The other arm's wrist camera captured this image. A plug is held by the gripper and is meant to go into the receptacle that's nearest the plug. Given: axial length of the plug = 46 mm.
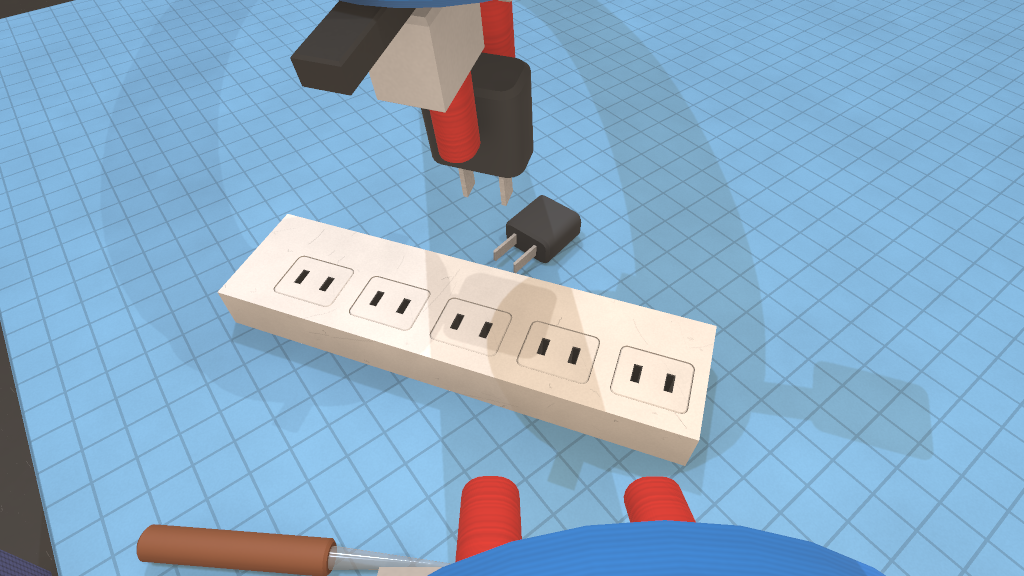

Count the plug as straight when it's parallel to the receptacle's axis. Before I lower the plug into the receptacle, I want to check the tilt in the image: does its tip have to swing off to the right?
No

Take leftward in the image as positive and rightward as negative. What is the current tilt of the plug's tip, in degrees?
-4°

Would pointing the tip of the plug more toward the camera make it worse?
No

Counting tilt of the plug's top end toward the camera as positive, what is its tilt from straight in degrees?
7°

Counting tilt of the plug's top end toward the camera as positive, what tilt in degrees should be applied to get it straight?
-7°

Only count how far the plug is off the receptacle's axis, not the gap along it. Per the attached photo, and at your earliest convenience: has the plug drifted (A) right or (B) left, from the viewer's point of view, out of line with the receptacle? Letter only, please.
A

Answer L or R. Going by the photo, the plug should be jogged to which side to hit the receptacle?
L

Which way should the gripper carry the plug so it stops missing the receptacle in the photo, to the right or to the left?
It should carry it to the left.

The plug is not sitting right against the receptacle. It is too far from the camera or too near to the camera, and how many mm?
Too near to the camera, by 4.1 mm.

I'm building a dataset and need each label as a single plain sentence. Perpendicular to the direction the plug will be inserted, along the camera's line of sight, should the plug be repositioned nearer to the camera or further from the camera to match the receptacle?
It should be repositioned further from the camera.
